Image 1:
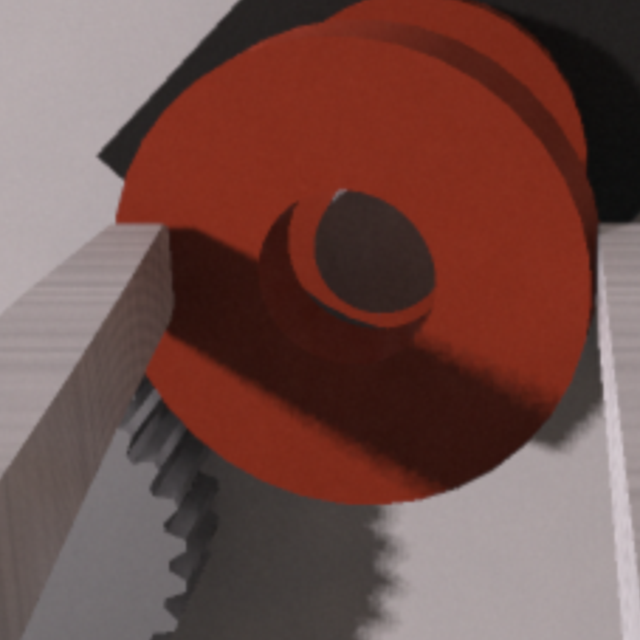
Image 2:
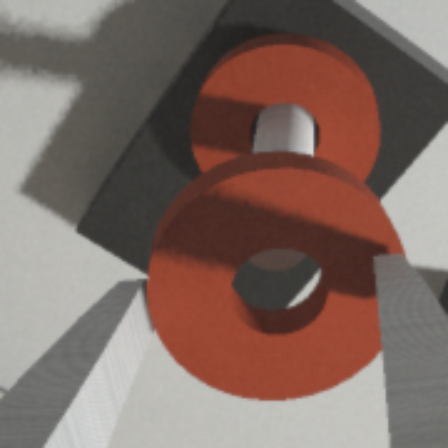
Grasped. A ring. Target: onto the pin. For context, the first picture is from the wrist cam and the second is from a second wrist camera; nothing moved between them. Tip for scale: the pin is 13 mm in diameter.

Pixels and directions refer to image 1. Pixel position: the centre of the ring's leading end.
[371, 246]
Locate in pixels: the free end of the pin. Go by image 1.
[381, 248]
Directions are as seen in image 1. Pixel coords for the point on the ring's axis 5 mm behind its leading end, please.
[357, 264]
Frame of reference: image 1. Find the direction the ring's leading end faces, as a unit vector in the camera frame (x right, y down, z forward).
[0.15, -0.20, 0.97]
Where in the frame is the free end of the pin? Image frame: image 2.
[274, 239]
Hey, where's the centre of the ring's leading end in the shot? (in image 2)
[274, 269]
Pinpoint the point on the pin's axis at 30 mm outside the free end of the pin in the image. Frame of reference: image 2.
[264, 344]
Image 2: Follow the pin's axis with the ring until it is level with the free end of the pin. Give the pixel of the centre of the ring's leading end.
[276, 247]
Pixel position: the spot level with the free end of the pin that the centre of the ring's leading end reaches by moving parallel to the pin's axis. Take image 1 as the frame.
[379, 230]
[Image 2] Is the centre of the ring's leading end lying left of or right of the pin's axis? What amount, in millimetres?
0.6 mm right
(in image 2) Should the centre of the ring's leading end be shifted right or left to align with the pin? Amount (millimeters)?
0.6 mm left
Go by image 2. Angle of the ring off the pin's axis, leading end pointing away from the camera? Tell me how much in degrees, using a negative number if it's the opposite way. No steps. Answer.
7
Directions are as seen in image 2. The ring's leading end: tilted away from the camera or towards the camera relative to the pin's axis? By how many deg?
7° away
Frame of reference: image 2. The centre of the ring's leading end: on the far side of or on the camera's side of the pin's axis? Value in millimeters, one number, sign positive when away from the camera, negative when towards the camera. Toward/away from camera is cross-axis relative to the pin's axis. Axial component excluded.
1.7
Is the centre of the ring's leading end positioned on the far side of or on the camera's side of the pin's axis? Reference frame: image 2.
far side
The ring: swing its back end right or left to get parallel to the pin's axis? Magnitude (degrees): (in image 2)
7° left
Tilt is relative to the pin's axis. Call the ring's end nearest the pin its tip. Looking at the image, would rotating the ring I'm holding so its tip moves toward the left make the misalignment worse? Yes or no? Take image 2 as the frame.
Yes
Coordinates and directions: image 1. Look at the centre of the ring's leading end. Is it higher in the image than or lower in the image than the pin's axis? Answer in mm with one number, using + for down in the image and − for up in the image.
-1.8
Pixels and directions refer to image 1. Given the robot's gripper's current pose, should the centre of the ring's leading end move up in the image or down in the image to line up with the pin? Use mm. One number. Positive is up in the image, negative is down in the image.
-1.8
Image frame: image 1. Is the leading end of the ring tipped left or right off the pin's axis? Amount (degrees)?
9° right
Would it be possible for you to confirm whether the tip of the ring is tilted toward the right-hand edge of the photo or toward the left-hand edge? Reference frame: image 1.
It is tilted toward the right-hand edge.
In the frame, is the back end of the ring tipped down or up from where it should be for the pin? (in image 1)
down
